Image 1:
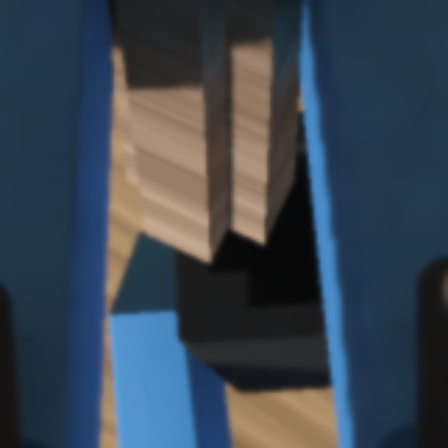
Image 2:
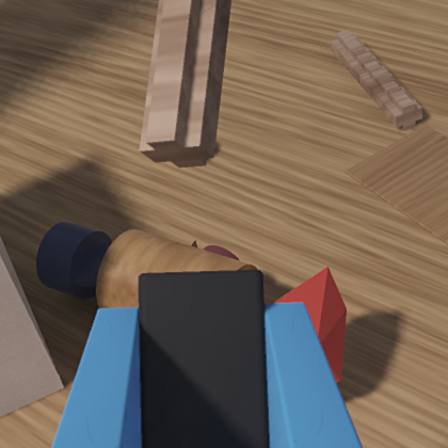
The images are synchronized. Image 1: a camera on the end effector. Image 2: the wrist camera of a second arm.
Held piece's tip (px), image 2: [176, 154]
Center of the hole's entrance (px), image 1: [286, 225]
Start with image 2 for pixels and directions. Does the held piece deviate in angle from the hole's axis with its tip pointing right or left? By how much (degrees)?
Left, 8 deg
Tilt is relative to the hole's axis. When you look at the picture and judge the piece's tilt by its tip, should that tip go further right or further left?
The tip should go further right.
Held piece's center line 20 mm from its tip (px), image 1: [207, 95]
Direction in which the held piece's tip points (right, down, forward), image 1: [-0.01, 0.44, 0.90]
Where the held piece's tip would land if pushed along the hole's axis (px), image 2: [180, 280]
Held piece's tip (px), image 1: [210, 180]
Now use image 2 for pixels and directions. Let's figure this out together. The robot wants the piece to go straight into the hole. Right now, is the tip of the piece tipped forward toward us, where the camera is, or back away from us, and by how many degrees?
Forward toward us, 5 degrees.
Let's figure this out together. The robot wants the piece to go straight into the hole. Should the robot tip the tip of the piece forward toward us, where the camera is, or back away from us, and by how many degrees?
Back away from us, 5 degrees.
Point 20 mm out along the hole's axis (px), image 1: [255, 176]
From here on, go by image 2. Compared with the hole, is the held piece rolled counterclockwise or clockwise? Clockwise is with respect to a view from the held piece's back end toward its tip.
Clockwise
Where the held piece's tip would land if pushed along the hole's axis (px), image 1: [246, 230]
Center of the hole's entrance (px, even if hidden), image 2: [200, 280]
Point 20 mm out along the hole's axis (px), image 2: [197, 158]
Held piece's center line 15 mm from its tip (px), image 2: [186, 69]
